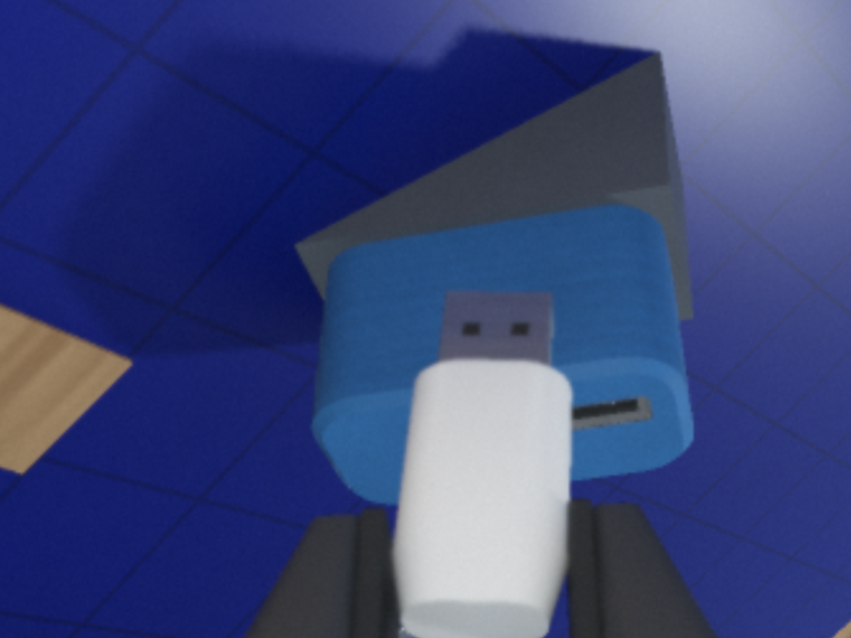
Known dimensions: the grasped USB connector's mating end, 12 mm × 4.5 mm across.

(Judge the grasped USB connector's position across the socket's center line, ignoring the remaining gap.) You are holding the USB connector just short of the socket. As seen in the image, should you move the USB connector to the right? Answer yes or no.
Yes

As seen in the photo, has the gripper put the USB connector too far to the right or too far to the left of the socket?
It has put it too far to the left.

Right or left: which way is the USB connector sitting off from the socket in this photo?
left

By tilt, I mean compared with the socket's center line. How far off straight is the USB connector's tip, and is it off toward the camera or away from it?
3°, away from the camera

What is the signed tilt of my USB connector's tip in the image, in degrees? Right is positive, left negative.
4°

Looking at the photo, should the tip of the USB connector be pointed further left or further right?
It should be pointed further left.

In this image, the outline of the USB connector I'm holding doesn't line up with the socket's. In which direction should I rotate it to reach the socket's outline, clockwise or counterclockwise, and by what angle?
Counterclockwise, 11°.

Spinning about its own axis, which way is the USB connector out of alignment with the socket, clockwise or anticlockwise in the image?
It's out clockwise.

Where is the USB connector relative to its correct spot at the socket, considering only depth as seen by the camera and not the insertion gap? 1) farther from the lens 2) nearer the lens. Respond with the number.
2
